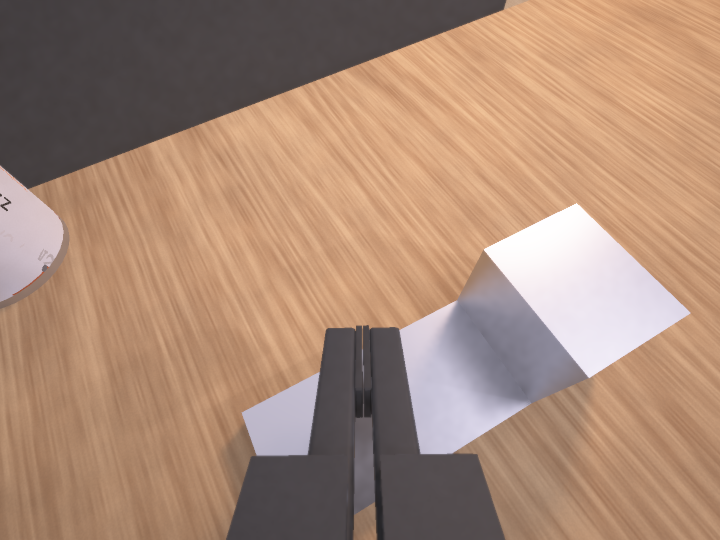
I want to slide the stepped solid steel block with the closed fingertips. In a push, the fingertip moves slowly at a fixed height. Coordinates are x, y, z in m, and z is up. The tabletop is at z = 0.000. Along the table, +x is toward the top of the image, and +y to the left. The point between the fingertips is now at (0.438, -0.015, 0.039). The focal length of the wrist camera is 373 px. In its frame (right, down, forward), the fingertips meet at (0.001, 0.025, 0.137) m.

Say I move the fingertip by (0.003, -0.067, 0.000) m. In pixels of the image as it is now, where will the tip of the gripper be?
(541, 328)

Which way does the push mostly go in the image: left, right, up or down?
right

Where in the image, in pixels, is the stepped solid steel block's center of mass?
(492, 344)

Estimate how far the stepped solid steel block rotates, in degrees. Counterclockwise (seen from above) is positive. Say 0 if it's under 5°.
0

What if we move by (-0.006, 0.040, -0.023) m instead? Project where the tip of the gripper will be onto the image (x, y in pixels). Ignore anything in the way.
(267, 369)
